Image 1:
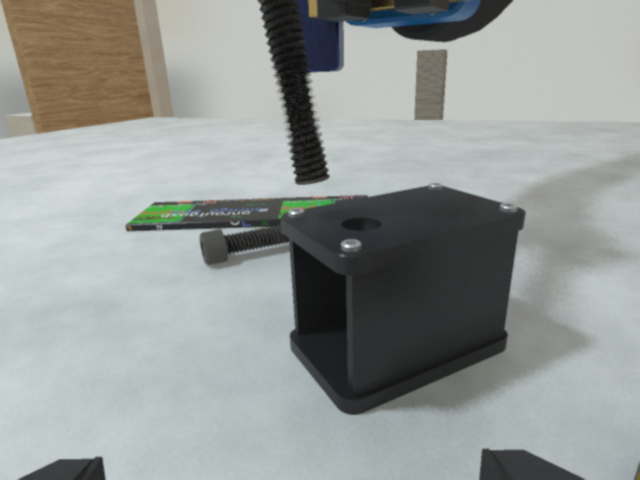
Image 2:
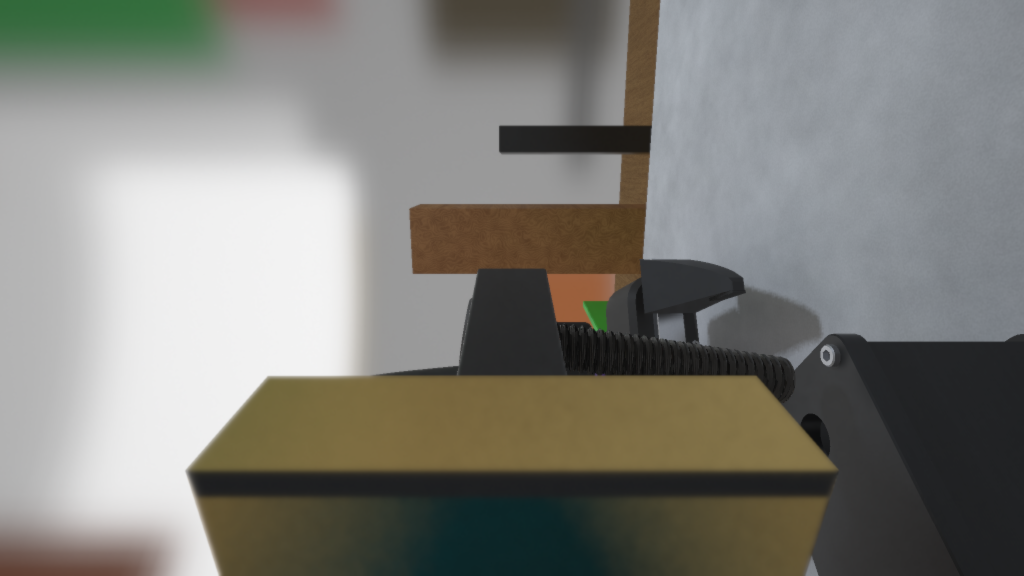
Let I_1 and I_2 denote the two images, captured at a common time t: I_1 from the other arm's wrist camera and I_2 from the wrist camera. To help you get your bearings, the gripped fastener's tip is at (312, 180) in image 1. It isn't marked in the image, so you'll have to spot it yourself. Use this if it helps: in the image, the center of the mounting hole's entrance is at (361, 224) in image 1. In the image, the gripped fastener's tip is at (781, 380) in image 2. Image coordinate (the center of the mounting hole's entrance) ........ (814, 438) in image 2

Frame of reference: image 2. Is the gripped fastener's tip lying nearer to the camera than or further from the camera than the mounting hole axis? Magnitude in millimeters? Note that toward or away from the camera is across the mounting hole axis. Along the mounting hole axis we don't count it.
10 mm nearer
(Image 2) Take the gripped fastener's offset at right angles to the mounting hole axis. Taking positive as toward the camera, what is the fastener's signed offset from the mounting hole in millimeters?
+10 mm
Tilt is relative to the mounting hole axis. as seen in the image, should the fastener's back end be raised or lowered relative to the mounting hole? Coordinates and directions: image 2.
it should be lowered.
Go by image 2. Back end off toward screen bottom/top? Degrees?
Toward screen top, 8°
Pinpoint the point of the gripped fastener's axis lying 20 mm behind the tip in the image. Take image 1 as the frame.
(300, 117)
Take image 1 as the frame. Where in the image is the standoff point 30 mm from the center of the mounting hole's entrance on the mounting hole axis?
(361, 126)
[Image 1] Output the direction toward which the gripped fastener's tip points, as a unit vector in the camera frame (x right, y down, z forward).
[0.18, 0.93, 0.31]
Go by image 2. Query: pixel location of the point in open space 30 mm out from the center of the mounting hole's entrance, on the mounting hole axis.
(700, 438)
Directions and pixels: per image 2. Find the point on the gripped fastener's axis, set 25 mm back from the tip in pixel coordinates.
(684, 365)
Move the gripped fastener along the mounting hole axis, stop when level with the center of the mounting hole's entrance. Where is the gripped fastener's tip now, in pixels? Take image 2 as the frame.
(830, 380)
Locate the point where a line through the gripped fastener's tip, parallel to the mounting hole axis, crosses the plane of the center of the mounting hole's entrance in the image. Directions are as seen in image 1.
(314, 216)
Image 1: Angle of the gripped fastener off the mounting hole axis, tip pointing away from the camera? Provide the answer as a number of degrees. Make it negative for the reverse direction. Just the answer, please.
-3
